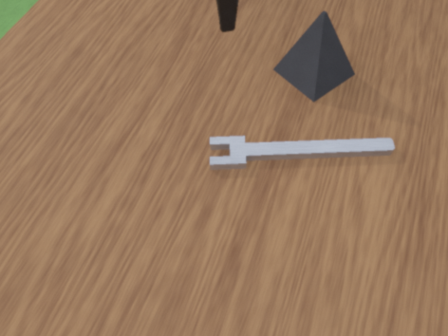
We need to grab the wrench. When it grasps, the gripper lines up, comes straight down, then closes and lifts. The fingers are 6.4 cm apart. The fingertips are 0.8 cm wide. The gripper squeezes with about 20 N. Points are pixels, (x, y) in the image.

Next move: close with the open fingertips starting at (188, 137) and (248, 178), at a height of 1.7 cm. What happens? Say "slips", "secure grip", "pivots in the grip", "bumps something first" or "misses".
misses
